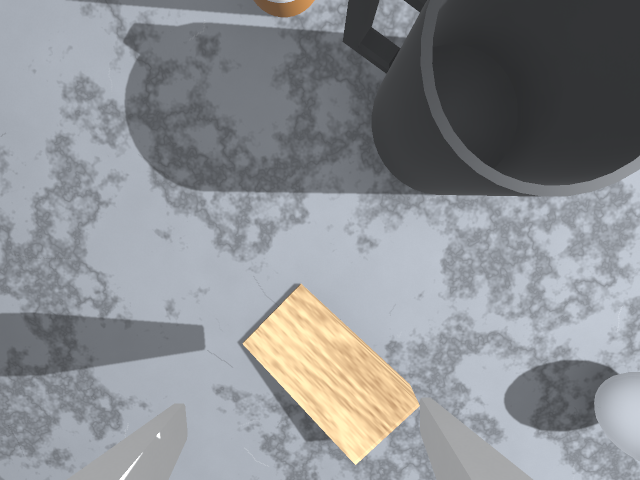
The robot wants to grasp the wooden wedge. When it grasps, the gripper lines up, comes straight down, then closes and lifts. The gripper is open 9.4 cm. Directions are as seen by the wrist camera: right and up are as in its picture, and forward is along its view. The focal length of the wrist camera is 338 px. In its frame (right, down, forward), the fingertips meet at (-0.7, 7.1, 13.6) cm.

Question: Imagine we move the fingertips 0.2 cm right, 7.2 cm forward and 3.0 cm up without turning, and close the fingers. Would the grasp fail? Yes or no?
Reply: Yes

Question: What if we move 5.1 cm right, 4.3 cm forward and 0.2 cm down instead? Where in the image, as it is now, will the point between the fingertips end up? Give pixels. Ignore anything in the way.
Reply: (402, 377)
